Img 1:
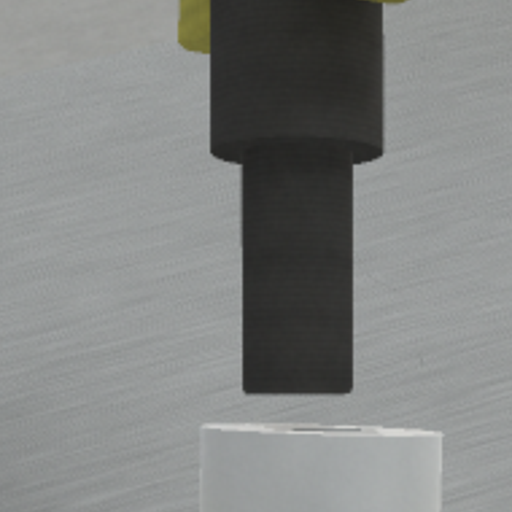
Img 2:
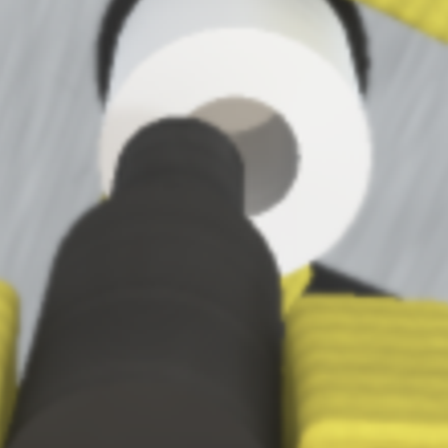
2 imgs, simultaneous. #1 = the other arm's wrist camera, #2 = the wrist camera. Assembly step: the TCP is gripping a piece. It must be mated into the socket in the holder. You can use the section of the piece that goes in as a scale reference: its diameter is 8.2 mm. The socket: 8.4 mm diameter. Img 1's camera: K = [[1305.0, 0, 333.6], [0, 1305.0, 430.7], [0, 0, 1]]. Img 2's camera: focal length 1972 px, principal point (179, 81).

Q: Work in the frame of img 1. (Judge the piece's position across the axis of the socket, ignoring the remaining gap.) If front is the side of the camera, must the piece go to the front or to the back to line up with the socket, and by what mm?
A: To the front, 3 mm.

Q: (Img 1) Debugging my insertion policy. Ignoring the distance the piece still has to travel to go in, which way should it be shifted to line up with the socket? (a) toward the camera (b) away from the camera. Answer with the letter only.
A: a

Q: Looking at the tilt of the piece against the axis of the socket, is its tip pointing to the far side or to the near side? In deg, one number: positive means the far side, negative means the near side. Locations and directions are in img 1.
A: -1

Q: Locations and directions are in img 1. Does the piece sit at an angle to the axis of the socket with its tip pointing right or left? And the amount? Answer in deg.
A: right, 2 degrees

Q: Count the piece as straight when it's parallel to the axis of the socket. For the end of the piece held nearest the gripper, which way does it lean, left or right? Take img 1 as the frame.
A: left
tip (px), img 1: (297, 394)
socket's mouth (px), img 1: (322, 429)
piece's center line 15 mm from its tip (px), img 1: (297, 190)
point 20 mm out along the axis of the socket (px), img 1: (331, 149)
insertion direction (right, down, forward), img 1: [-0.03, 1.00, 0.04]
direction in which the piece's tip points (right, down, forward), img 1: [0.00, 1.00, 0.02]
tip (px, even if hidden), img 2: (180, 174)
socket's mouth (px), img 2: (234, 158)
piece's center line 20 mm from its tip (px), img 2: (162, 311)
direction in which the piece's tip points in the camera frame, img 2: [0.05, -0.32, 0.95]
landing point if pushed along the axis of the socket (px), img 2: (180, 161)
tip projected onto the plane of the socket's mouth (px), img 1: (296, 427)

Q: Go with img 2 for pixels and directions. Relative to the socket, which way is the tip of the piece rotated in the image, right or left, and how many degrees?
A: Right, 2 degrees

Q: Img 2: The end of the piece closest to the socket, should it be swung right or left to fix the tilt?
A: It should be swung left.
